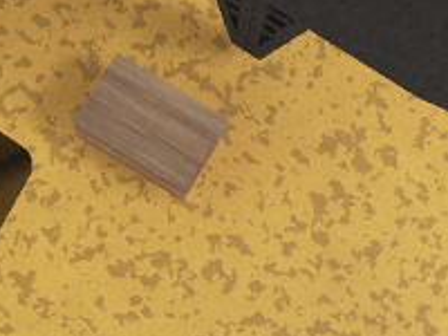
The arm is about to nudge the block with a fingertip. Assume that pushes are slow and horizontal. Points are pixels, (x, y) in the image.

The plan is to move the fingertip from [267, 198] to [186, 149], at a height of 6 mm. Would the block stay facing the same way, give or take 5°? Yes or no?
Yes
